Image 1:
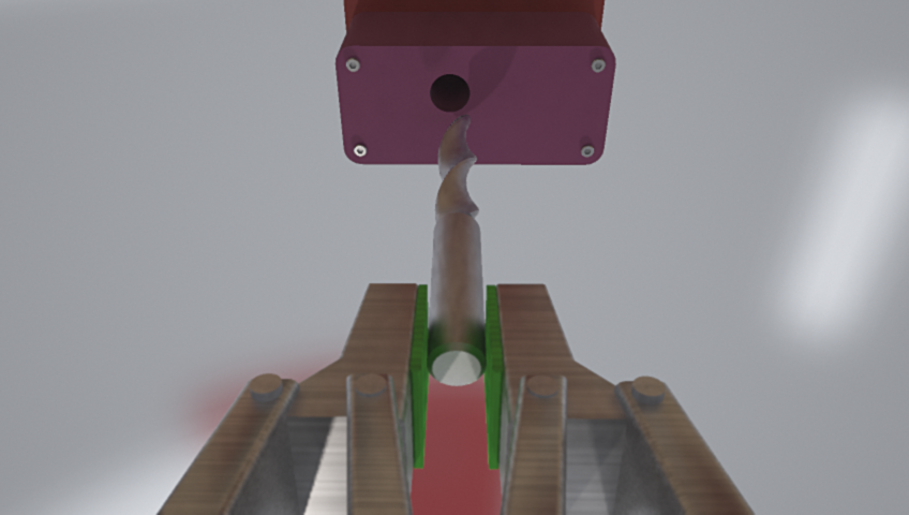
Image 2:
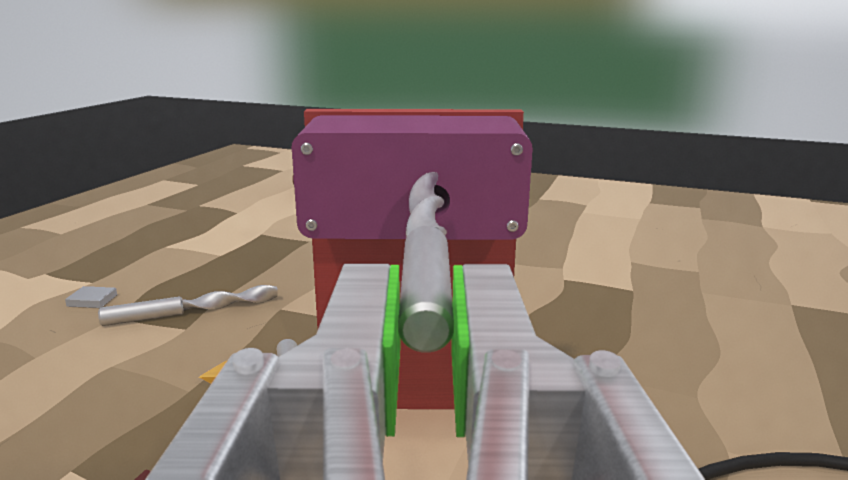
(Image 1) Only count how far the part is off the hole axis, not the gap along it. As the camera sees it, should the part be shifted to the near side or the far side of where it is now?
the near side

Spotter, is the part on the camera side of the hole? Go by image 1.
No

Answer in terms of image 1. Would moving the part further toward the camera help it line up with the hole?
Yes

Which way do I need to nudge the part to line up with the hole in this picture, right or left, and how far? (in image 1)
Left, 3 mm

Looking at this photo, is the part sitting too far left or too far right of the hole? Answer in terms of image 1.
It's sitting too far right.
